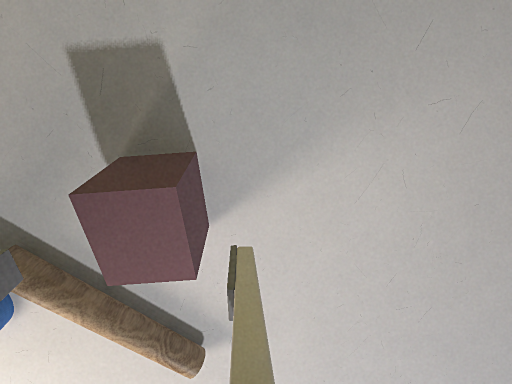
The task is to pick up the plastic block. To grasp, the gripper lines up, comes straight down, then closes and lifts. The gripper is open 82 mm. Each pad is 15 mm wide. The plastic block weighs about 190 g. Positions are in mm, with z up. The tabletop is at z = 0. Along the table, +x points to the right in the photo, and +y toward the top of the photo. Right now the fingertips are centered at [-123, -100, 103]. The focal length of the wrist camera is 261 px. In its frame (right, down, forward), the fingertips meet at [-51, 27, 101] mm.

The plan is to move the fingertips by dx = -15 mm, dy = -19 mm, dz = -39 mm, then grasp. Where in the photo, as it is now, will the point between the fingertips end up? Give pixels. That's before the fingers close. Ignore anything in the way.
[134, 241]

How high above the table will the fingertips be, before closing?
63 mm

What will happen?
The fingers miss it, and close on air.
